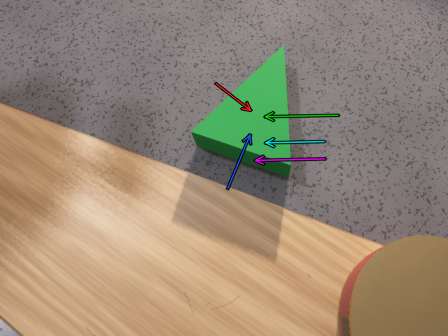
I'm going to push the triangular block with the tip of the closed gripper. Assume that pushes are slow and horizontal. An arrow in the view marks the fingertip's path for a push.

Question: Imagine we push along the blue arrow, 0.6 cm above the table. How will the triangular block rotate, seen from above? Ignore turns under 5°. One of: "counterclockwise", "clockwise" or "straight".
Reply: straight
